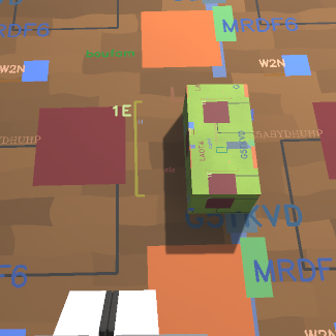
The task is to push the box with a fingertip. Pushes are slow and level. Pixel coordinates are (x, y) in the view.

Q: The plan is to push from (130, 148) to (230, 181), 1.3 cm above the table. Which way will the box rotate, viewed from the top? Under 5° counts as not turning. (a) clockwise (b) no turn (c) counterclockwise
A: c
